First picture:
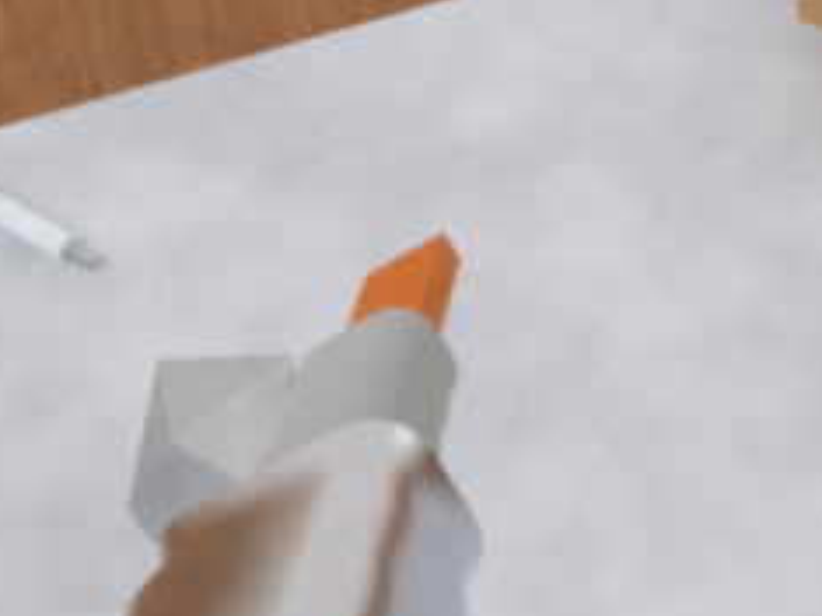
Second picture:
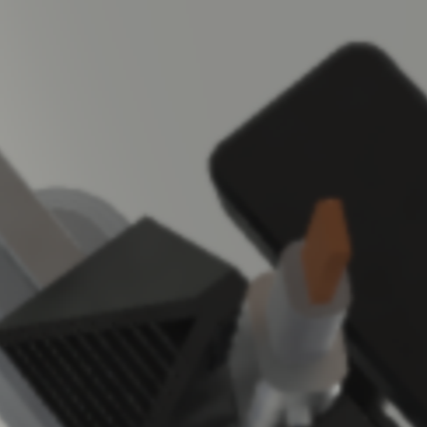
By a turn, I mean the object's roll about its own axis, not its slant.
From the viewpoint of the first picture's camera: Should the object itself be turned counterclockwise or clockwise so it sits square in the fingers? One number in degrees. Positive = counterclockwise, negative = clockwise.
-30
